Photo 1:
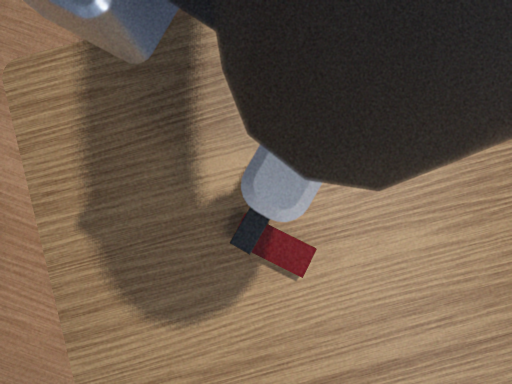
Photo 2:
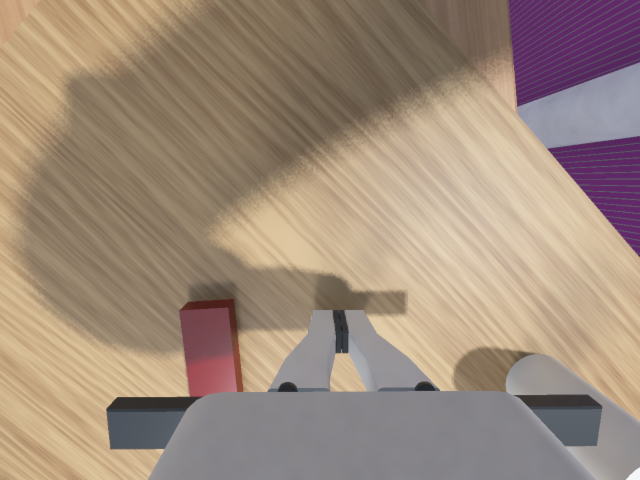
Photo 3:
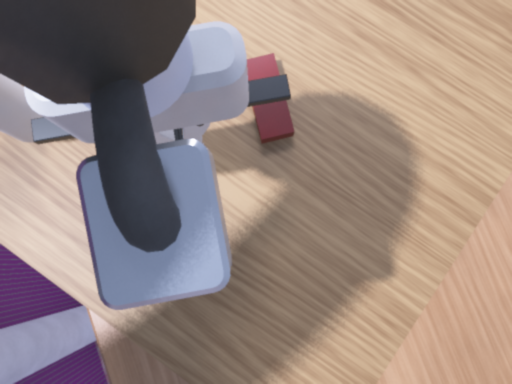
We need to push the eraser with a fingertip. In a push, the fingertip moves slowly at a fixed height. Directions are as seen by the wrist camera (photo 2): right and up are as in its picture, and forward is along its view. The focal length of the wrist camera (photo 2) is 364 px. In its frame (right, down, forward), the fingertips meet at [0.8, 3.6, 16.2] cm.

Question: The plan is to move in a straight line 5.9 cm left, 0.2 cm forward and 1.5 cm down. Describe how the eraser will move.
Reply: It slides, and turns counterclockwise by about 40° (seen from above).
